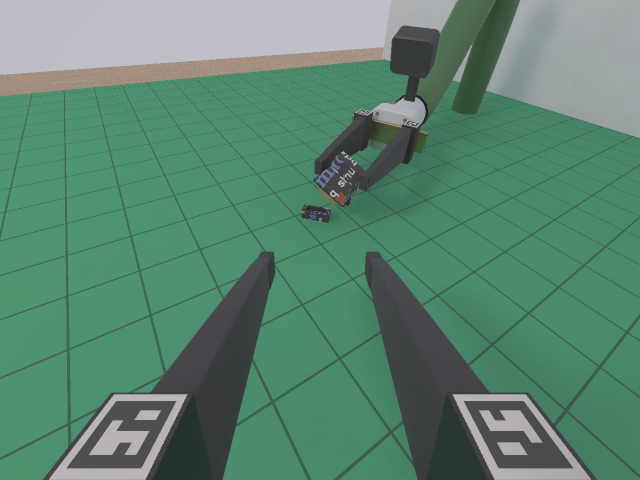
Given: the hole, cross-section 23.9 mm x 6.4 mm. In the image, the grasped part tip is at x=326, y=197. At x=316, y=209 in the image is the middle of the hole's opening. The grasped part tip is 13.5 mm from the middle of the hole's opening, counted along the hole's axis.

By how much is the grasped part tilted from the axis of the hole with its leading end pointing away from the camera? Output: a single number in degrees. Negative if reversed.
7
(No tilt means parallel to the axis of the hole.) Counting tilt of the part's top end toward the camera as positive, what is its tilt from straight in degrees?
7°
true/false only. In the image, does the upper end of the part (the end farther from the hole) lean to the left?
false
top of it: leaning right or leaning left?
right
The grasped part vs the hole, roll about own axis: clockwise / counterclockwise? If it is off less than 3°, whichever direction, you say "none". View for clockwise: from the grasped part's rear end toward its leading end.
Clockwise
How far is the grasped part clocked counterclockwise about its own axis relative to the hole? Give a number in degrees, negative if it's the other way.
-17
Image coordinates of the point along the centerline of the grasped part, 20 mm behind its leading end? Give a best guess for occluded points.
x=336, y=184
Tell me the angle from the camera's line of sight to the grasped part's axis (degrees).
54
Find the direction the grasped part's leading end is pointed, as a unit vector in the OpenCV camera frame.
[-0.47, 0.55, 0.69]
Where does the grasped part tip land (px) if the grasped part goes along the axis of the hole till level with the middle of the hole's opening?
x=325, y=208
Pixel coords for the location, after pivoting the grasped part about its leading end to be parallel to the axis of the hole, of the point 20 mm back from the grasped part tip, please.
x=328, y=180
